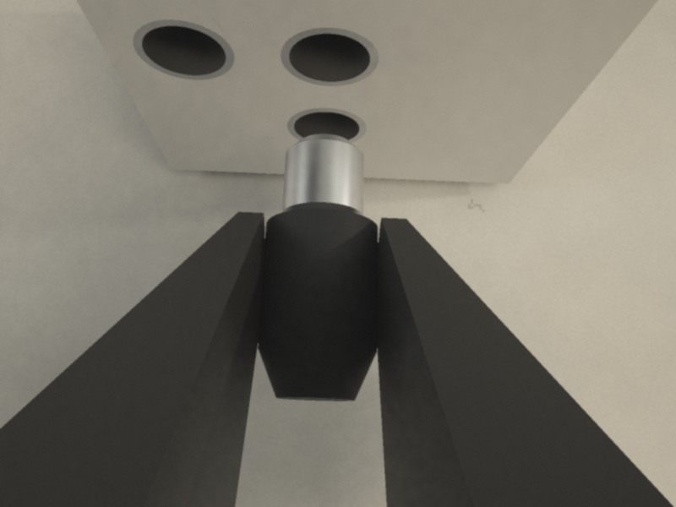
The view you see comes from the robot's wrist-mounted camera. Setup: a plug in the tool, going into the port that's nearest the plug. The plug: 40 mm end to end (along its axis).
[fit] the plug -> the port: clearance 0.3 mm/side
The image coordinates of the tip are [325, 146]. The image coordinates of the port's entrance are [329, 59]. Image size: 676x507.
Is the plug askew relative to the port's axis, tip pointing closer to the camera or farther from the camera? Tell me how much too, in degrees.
0°
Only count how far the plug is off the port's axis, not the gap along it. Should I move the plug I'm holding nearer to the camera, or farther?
I should move it nearer.
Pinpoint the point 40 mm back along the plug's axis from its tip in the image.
[315, 398]
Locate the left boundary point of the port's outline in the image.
[289, 57]
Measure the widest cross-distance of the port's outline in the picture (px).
81 px
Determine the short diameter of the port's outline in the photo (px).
48 px
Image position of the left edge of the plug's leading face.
[298, 145]
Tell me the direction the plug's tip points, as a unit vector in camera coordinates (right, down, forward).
[0.03, -0.96, 0.28]
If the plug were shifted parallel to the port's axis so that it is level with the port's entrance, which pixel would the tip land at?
[328, 68]
